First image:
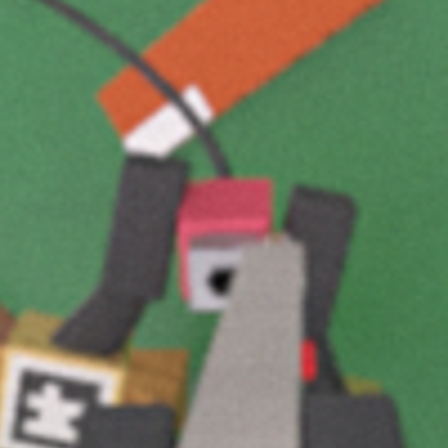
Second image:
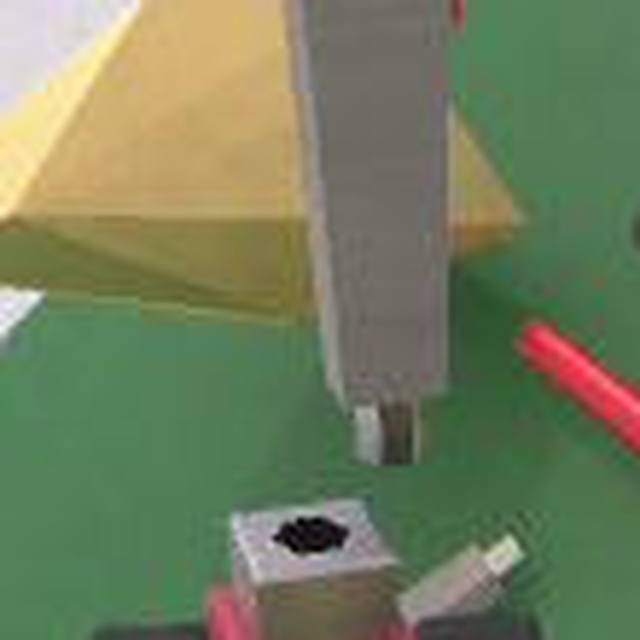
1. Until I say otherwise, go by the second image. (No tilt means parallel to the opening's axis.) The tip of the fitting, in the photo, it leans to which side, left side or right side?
right
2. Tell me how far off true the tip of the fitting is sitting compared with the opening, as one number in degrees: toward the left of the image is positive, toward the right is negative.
-3°
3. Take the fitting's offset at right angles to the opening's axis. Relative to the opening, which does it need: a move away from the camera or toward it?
toward
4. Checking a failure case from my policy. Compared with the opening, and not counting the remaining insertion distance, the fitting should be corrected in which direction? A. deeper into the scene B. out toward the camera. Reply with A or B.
B
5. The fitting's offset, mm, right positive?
5 mm
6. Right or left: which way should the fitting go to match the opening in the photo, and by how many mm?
Left, 5 mm
